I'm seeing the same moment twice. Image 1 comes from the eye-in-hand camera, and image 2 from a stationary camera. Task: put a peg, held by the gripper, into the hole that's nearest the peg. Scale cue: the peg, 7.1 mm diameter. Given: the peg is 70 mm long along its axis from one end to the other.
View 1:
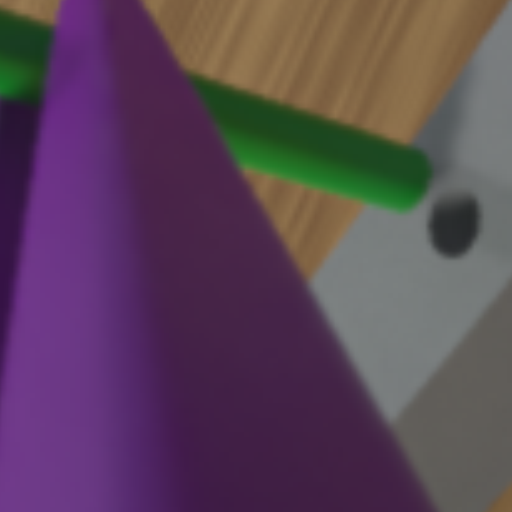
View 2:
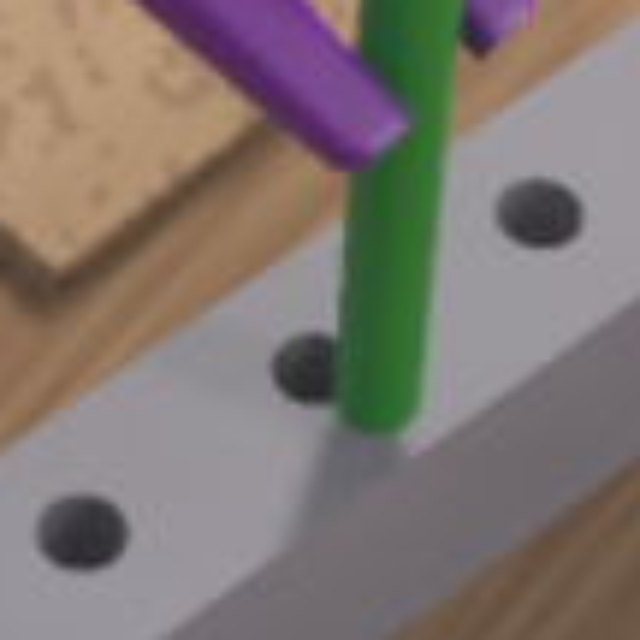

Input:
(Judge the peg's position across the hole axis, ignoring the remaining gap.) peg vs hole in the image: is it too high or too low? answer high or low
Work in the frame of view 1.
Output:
high
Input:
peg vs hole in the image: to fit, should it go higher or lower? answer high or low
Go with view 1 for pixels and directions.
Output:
low
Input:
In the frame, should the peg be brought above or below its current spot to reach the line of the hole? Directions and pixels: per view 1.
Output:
Below
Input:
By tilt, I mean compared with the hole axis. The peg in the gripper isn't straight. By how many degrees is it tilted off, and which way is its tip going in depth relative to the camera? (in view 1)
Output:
2°, tip away from the camera
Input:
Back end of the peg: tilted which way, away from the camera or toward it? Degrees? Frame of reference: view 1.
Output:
Toward the camera, 2°
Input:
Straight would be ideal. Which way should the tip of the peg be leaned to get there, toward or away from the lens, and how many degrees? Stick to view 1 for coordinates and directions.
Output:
Toward the lens, 2°
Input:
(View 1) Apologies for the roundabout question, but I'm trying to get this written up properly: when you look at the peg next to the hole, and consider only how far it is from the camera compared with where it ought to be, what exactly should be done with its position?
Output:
Move it closer to the camera
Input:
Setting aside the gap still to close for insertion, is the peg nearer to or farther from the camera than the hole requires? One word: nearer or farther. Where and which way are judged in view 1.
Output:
farther
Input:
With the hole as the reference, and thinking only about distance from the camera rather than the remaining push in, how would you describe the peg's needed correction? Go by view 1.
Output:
Closer to the camera
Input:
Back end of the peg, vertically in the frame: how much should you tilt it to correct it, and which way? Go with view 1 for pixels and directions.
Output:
5°, down
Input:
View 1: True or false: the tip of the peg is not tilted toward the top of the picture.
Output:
True
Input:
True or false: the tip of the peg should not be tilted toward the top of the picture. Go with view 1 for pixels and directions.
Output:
False
